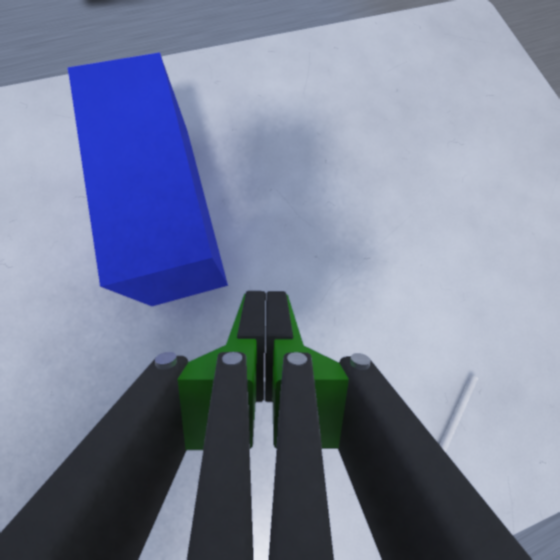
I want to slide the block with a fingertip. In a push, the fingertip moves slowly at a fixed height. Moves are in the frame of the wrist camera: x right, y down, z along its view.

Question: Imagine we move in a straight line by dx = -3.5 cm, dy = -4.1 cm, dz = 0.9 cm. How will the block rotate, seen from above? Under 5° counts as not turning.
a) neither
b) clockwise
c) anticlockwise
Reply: a

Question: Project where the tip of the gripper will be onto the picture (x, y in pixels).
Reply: [187, 223]
